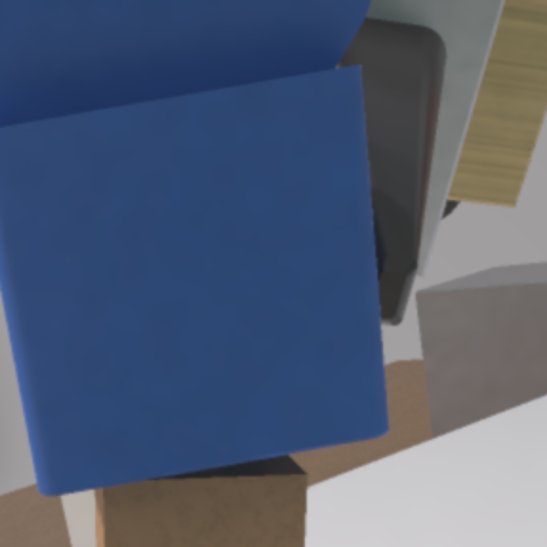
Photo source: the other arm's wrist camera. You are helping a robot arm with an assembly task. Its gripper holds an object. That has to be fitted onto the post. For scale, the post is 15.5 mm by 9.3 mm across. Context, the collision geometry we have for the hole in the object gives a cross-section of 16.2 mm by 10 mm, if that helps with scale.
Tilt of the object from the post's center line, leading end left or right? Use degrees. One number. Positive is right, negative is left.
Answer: +8
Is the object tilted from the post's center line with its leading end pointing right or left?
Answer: Right
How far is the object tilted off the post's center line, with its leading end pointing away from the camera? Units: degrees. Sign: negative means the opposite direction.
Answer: +1
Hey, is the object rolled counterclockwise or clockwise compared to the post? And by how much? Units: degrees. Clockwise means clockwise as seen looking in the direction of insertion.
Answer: 0 deg
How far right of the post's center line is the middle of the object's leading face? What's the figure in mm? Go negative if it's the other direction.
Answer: 0.0
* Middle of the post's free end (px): [197, 464]
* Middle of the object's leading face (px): [197, 440]
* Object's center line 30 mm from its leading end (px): [138, 10]
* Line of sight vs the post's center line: 77 deg
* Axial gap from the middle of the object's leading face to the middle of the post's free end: 2.0 mm
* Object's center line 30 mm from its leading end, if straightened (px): [201, 4]
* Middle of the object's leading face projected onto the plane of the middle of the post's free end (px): [197, 465]
